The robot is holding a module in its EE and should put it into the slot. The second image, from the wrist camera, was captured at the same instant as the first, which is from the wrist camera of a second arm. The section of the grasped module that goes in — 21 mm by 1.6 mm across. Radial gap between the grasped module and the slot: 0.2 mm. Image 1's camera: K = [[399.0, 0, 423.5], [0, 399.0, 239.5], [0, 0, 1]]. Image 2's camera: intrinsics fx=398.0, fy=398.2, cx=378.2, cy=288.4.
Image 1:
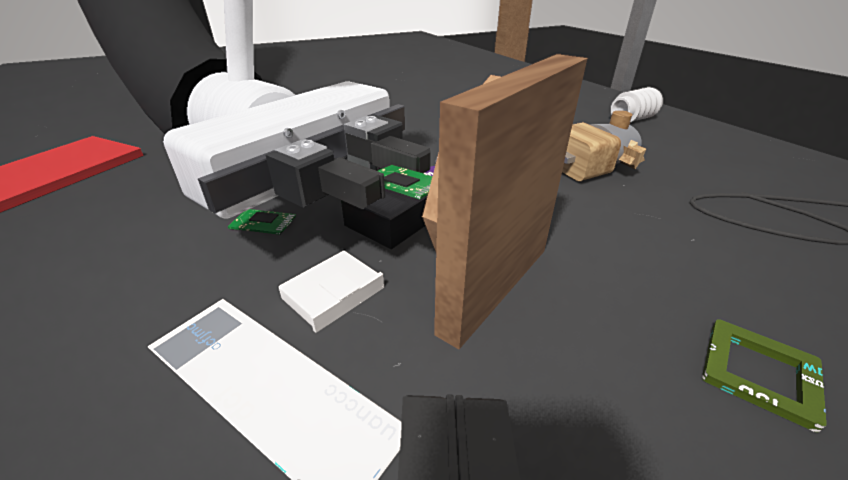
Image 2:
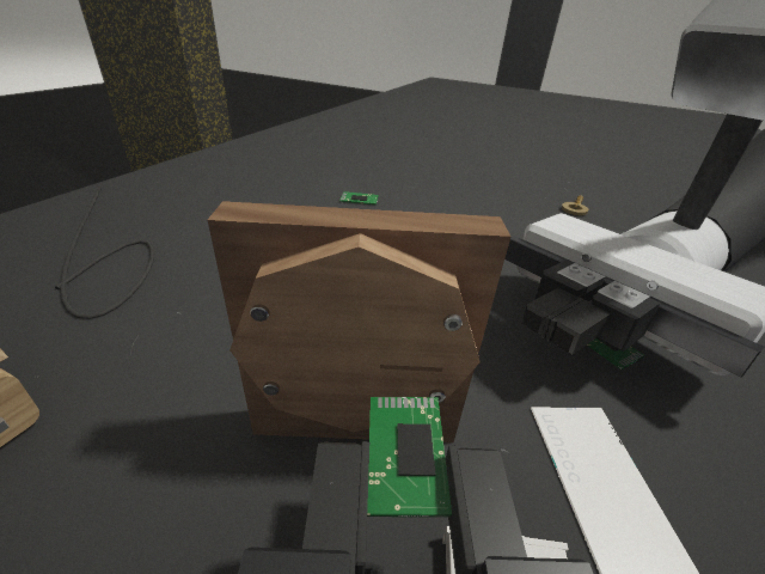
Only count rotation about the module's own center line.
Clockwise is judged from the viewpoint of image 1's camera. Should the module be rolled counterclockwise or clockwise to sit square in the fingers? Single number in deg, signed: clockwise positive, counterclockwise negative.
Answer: -4
